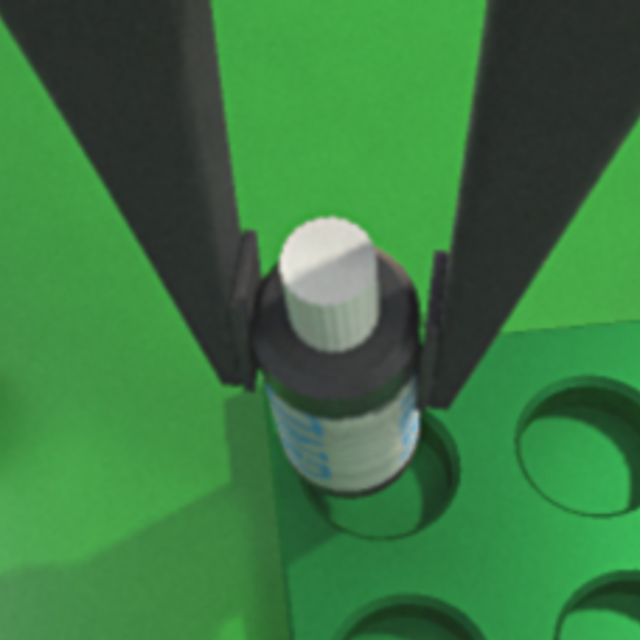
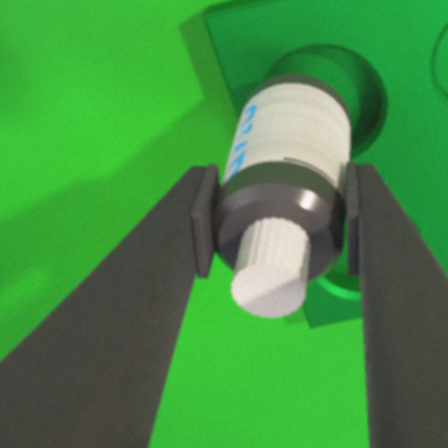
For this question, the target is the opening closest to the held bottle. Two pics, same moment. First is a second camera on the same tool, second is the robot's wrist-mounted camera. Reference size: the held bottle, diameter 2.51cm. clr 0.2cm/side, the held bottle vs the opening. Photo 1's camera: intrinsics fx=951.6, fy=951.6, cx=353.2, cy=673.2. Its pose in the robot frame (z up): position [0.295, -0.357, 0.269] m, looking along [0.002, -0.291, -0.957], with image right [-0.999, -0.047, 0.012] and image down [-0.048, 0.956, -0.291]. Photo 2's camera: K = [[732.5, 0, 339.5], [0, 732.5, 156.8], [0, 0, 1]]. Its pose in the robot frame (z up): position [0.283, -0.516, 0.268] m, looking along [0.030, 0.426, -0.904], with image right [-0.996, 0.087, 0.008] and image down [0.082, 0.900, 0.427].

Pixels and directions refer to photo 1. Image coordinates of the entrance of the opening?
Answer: (380, 466)
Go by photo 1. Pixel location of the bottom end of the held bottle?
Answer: (351, 439)
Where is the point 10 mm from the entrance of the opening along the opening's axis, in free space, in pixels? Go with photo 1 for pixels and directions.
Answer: (382, 439)
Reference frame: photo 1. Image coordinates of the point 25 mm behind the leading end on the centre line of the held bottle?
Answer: (343, 379)
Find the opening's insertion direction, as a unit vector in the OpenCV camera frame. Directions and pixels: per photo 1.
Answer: [-0.01, 0.29, 0.96]
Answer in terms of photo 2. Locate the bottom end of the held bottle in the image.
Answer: (297, 117)
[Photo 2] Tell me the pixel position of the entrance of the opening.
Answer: (322, 107)
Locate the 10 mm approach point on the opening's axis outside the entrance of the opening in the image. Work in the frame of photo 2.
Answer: (322, 122)
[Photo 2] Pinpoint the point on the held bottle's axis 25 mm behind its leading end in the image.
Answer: (286, 178)
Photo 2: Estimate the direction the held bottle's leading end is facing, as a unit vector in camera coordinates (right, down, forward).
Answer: [0.04, -0.55, 0.83]
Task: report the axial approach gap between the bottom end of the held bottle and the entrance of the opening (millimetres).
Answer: 7.9
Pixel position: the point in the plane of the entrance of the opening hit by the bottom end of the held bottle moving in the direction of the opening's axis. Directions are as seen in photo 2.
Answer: (298, 105)
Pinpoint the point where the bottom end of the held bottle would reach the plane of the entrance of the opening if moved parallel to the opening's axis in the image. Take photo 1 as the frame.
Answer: (350, 460)
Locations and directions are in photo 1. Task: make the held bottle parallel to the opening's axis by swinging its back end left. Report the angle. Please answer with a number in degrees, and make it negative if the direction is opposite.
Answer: -3
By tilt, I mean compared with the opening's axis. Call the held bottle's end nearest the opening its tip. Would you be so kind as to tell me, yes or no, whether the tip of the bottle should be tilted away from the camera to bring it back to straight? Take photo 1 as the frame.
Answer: No
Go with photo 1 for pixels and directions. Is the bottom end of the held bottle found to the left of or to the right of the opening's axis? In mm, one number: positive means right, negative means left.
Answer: -5.8
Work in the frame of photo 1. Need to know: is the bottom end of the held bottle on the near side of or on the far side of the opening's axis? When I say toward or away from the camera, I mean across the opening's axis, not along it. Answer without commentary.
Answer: far side
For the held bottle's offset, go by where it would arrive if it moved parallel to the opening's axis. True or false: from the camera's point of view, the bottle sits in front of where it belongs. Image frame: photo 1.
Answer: False
